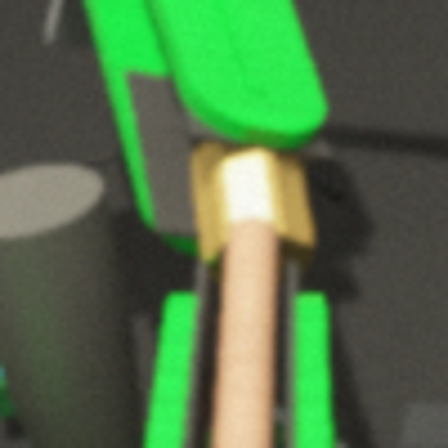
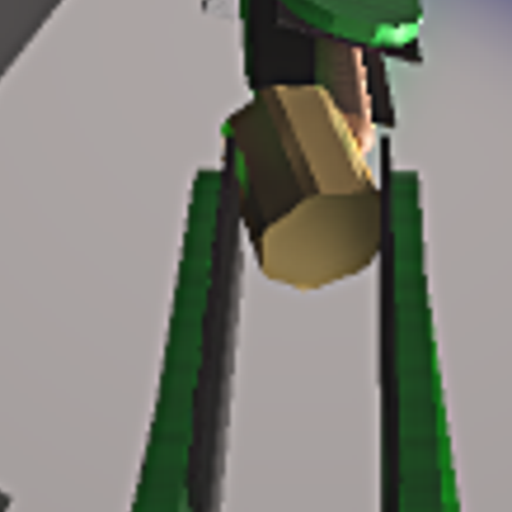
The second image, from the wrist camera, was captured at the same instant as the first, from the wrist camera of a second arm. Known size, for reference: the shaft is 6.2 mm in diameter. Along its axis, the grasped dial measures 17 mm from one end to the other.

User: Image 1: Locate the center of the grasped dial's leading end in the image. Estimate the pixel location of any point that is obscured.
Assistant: (259, 263)

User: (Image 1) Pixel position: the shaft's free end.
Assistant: (253, 225)

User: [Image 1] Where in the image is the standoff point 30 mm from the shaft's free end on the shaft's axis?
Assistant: (258, 92)

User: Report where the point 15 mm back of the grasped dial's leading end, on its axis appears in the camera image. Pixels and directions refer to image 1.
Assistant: (247, 169)

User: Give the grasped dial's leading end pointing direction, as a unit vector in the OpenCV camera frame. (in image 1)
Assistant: [0.12, 0.84, -0.53]

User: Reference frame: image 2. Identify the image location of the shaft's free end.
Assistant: (349, 144)

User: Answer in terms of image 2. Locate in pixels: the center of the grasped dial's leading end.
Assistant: (280, 131)

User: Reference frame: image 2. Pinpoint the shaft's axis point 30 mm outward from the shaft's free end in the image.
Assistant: (369, 300)

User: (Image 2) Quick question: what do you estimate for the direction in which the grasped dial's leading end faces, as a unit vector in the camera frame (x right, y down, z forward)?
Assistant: [-0.29, -0.60, 0.74]

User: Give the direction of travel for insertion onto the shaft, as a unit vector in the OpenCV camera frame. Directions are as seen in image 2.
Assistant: [-0.03, -0.42, 0.91]

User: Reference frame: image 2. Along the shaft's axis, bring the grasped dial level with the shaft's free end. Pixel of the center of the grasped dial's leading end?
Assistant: (279, 119)

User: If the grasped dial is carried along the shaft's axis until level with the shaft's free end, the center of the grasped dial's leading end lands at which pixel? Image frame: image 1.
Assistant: (259, 277)

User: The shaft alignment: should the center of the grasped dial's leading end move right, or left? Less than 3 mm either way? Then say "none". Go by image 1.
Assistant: none

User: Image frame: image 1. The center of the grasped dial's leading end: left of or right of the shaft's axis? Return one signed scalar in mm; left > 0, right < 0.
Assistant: -1

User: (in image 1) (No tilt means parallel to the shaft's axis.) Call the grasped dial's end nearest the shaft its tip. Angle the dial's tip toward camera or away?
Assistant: toward

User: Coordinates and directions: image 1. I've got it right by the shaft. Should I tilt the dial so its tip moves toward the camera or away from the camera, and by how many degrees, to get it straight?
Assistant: Tip toward the camera, 19°

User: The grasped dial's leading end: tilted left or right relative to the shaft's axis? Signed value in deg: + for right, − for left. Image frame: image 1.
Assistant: 9

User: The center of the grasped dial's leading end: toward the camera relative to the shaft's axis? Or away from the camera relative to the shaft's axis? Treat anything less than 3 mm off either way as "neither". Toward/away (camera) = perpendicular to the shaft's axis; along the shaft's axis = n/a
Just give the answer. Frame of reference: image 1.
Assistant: away

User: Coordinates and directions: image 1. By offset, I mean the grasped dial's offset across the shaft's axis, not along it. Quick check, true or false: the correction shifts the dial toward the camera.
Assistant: True
